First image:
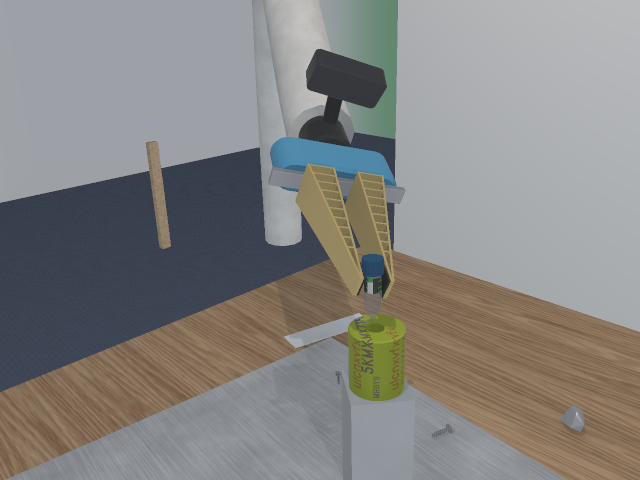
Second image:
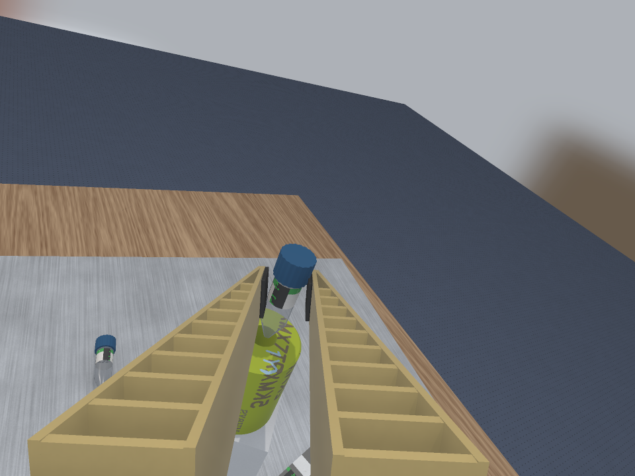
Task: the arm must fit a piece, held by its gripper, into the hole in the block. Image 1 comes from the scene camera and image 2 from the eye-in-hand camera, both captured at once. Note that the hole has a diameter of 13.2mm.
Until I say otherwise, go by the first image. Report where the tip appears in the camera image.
(372, 319)
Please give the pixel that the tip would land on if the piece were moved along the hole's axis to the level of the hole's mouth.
(372, 325)
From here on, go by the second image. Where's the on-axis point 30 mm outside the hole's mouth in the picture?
(281, 289)
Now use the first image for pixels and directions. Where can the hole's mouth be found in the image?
(375, 327)
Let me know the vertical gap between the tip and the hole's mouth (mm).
4.8
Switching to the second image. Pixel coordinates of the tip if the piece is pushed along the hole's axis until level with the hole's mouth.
(264, 342)
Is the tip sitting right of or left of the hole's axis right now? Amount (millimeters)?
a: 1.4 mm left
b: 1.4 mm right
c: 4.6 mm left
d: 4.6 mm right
b
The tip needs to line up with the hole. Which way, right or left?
left
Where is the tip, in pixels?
(267, 335)
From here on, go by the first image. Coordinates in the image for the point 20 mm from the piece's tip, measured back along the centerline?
(372, 294)
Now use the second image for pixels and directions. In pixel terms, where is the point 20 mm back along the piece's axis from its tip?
(279, 304)
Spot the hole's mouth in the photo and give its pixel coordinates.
(263, 335)
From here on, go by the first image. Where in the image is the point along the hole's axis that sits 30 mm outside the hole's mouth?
(375, 289)
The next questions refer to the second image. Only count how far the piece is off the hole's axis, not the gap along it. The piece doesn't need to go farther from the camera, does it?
Yes, it does.
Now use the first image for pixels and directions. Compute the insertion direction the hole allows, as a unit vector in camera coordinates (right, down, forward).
[0.03, 0.93, 0.36]
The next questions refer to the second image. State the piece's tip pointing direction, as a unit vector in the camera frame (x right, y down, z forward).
[-0.33, 0.79, 0.51]
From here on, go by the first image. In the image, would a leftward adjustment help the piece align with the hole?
No
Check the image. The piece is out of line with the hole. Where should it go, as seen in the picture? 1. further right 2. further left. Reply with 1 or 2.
1
